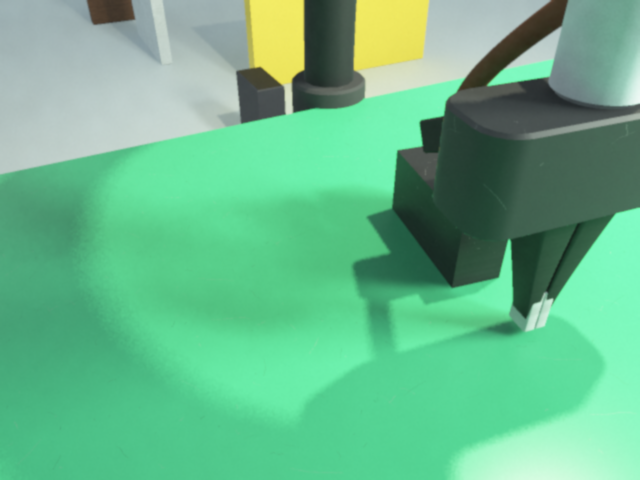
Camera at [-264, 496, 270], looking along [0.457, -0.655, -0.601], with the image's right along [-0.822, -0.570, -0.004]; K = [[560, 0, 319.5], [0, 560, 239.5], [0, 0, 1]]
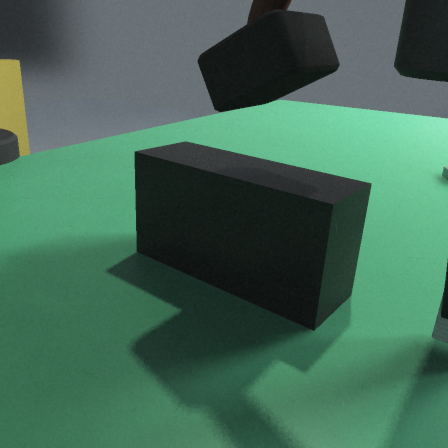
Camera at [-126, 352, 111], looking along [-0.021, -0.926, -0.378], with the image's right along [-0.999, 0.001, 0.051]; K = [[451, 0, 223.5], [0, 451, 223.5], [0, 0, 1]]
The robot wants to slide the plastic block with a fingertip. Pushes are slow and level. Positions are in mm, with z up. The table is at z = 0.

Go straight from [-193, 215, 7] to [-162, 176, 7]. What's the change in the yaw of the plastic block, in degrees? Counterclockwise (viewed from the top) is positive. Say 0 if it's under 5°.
0
